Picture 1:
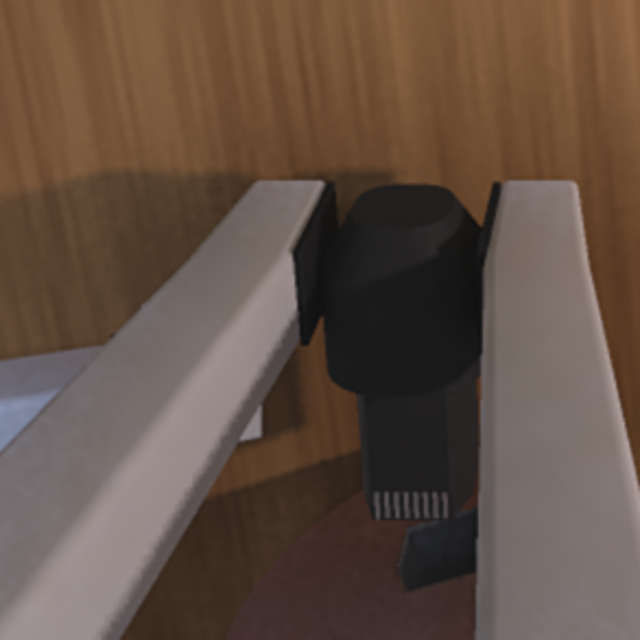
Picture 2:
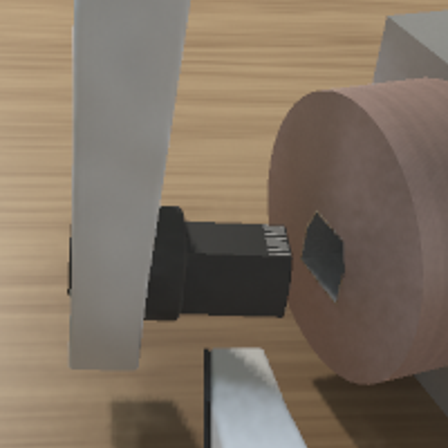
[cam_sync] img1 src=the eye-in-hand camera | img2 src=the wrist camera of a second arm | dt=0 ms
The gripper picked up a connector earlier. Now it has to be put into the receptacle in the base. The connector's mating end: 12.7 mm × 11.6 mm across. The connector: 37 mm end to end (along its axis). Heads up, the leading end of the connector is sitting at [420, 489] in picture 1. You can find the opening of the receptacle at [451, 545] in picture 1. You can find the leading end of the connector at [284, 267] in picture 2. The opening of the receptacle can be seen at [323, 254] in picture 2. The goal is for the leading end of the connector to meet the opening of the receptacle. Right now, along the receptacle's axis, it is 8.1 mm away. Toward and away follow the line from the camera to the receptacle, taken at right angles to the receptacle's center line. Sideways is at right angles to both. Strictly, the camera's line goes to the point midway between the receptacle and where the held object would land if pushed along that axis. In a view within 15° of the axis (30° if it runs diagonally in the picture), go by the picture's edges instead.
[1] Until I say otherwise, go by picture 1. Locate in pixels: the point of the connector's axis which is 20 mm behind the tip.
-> [411, 339]

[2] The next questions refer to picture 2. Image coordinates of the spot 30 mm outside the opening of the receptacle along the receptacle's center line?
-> [164, 284]

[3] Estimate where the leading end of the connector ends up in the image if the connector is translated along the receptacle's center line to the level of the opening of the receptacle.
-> [325, 259]

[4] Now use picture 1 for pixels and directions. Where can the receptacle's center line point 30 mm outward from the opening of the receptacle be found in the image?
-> [353, 335]

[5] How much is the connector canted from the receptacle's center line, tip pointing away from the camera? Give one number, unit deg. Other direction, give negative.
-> 8

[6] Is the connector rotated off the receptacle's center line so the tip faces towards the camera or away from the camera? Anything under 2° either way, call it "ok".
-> away

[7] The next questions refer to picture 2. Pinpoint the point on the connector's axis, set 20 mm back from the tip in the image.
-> [168, 263]

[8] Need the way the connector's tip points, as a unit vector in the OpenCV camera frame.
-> [0.99, 0.04, 0.11]

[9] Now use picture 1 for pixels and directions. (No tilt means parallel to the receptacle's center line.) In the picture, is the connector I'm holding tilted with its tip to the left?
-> Yes

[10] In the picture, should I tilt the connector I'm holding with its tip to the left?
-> No

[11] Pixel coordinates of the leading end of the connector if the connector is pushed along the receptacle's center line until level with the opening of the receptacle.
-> [445, 543]

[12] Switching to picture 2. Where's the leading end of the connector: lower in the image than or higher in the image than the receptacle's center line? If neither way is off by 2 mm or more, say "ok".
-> ok

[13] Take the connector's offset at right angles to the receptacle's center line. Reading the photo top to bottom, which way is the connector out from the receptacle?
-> Toward the bottom

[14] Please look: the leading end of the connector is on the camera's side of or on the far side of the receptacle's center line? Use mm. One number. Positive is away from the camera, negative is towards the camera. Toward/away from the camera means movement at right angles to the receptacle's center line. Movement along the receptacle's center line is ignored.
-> -0.1
